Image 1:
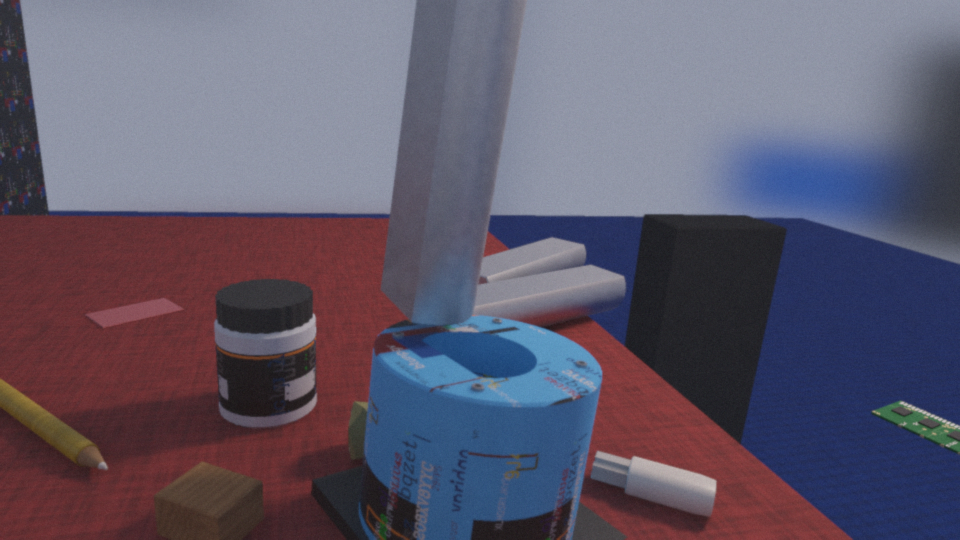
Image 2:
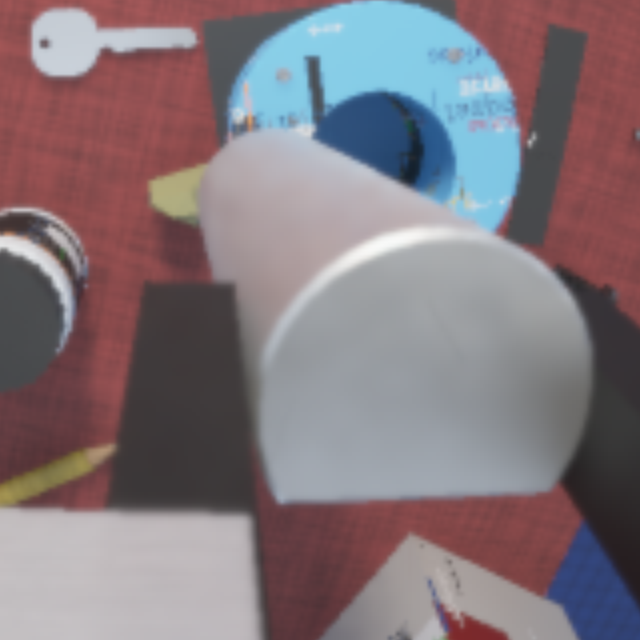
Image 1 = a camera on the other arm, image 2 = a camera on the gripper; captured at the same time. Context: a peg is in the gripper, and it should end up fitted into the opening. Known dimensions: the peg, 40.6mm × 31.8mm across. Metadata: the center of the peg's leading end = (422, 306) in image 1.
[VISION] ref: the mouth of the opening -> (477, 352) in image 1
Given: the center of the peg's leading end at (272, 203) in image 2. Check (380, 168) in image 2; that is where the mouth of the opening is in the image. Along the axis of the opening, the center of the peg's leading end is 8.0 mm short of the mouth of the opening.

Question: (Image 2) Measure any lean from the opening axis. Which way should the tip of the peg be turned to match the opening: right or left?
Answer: Right
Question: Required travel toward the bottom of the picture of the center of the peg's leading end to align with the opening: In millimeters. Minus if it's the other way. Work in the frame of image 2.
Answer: -8.6
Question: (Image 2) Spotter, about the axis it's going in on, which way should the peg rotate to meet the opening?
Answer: Counterclockwise
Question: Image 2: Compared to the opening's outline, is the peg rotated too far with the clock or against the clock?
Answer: with
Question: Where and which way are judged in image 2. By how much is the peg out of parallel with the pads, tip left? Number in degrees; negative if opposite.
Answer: 2
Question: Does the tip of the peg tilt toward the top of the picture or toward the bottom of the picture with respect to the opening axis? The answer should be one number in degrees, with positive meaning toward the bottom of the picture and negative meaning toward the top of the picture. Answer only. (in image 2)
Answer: 0
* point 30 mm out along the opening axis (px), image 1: (488, 273)
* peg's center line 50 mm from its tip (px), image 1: (440, 180)
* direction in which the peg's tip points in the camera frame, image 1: [-0.16, 0.95, 0.28]
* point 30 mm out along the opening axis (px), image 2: (402, 183)
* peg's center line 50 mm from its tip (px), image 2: (300, 239)
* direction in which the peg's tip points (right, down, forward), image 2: [-0.07, -0.25, 0.97]
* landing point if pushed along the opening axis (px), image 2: (270, 198)
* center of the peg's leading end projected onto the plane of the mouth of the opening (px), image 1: (420, 325)
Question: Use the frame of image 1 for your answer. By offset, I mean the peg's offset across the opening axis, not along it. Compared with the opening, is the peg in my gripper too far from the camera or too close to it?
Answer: It's too far from the camera.
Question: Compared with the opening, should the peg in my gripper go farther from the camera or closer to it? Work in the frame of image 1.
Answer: It should go closer to the camera.
